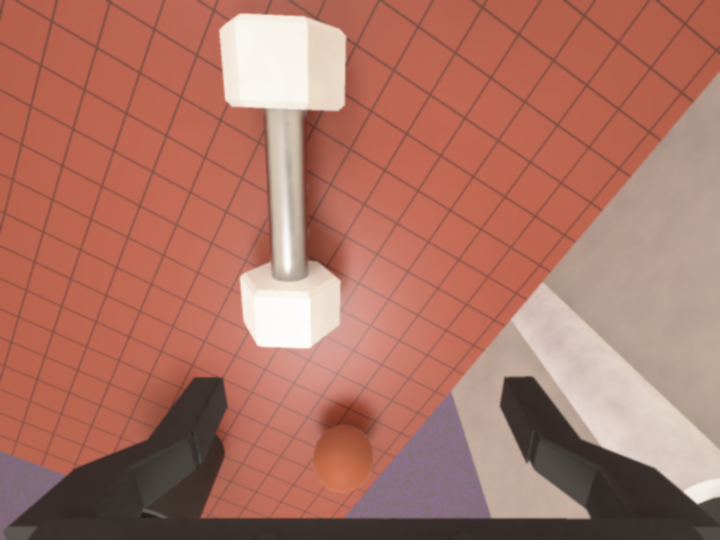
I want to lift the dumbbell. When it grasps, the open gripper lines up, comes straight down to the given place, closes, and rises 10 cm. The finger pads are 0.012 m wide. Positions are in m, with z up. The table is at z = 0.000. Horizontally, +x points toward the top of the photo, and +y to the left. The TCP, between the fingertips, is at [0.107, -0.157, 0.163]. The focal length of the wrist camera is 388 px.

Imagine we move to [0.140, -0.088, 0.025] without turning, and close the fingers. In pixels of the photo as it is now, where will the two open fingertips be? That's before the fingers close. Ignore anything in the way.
[178, 197] and [320, 197]

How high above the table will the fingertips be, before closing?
0.025 m

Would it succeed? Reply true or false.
true
